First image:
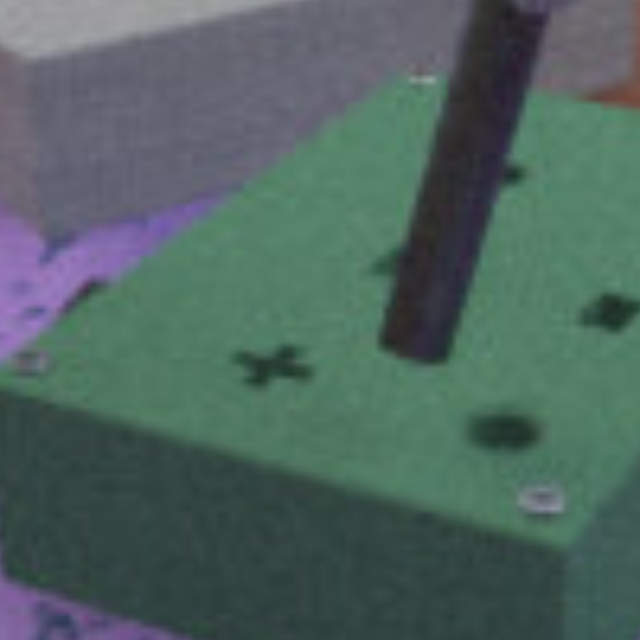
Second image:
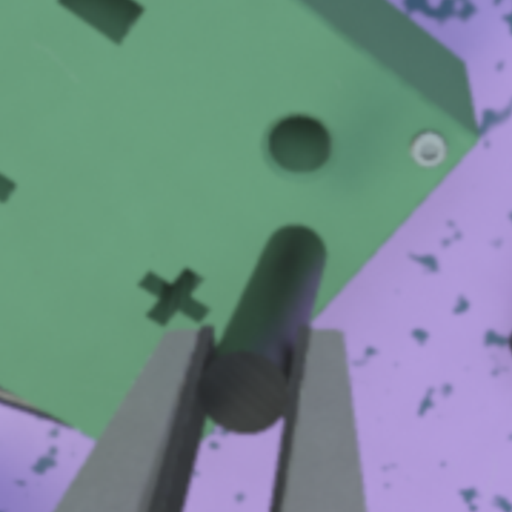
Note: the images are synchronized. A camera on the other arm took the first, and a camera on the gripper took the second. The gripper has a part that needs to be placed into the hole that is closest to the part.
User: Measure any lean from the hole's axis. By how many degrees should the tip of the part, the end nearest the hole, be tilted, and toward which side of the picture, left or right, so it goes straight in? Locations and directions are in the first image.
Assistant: 14.6° to the right
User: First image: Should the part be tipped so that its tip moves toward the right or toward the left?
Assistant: Its tip should move toward the right.
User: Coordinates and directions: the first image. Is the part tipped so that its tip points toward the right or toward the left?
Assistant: Its tip points toward the left.
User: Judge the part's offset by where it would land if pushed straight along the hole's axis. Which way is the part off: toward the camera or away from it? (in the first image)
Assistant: Toward the camera, 2.0 mm.
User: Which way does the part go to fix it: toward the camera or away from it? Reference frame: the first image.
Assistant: Away from the camera, 2.0 mm.
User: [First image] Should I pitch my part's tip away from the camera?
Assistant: Yes.
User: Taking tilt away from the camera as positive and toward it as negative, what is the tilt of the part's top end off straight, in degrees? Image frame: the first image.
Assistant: +5.7°
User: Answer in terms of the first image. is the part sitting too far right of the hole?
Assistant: no
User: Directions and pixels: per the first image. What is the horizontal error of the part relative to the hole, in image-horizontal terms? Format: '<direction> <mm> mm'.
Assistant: left 11.0 mm
